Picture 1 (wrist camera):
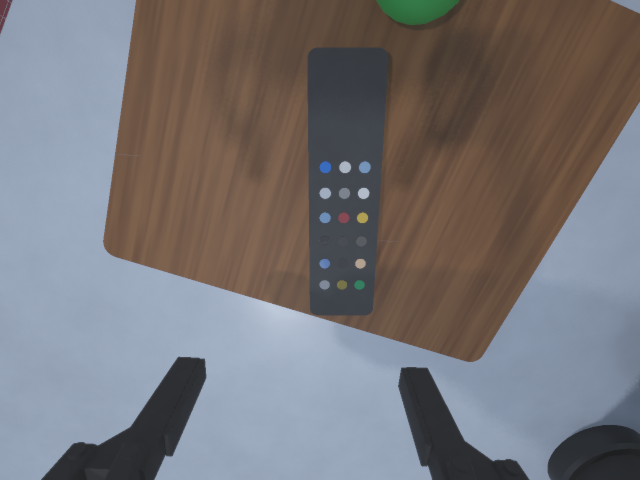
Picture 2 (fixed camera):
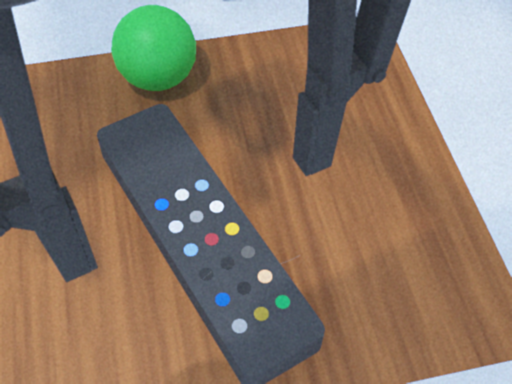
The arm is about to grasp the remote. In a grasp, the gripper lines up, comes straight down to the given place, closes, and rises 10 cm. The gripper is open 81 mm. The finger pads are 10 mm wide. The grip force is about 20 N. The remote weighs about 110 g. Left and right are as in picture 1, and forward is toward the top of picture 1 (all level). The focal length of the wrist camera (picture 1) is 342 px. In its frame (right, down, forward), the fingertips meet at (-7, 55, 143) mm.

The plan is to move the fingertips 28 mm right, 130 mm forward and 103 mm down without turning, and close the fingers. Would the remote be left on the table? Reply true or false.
false

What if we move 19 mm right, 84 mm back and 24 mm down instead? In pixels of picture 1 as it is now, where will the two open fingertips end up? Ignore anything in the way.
(269, 459) and (412, 465)

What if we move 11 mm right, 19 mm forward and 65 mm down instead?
(257, 263) and (397, 270)
